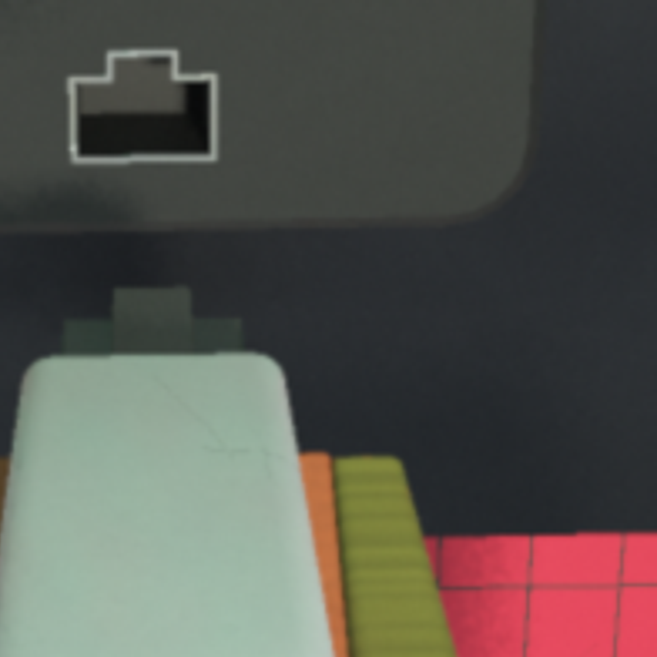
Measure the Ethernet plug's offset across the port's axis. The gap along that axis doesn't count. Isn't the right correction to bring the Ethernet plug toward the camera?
Yes
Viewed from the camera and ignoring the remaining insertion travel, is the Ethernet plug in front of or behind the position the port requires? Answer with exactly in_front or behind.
behind
